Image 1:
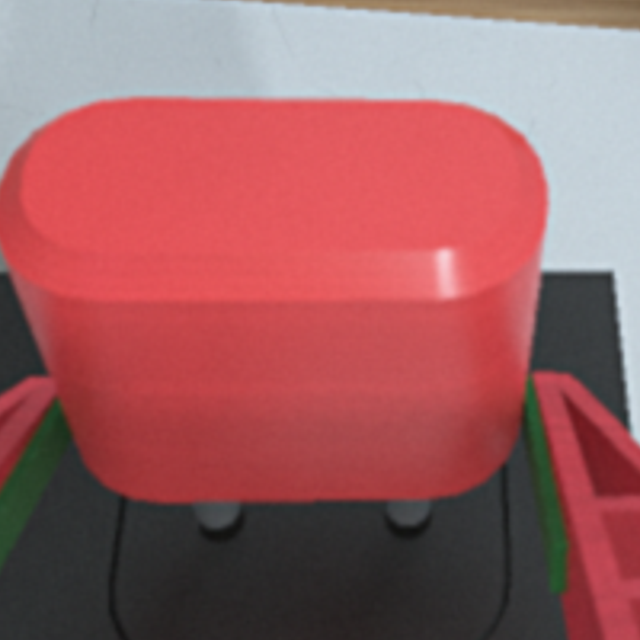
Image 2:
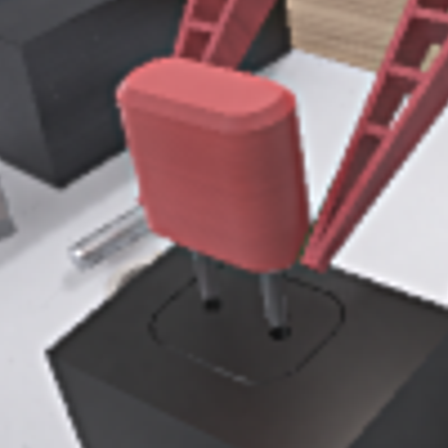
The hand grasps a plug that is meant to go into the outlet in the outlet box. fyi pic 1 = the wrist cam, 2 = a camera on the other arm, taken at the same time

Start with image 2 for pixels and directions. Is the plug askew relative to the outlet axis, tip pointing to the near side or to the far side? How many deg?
Near side, 0.2 degrees

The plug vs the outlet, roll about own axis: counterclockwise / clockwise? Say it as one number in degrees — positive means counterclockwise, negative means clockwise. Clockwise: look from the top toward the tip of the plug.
0.0

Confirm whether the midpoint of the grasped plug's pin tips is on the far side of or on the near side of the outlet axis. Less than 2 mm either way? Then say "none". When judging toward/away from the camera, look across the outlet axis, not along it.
none

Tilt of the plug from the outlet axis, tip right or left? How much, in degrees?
Right, 0.1 degrees

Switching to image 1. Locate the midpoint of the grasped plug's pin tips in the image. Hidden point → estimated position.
[313, 508]

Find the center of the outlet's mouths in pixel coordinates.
[314, 519]

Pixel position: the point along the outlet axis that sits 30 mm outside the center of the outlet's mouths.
[296, 368]

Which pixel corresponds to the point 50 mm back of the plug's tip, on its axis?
[278, 208]

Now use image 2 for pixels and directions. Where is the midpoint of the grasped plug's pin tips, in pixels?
[244, 307]

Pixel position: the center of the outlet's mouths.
[246, 318]

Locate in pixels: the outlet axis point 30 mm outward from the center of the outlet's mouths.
[223, 204]

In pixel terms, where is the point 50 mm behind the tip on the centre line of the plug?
[205, 103]

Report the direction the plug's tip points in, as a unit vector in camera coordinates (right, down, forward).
[0.04, 0.76, 0.65]

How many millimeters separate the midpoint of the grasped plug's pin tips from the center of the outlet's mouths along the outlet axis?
3.0 mm

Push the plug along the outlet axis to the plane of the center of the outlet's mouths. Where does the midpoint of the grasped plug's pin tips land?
[246, 317]

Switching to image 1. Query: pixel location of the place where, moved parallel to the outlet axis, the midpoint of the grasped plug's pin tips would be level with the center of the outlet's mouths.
[315, 521]
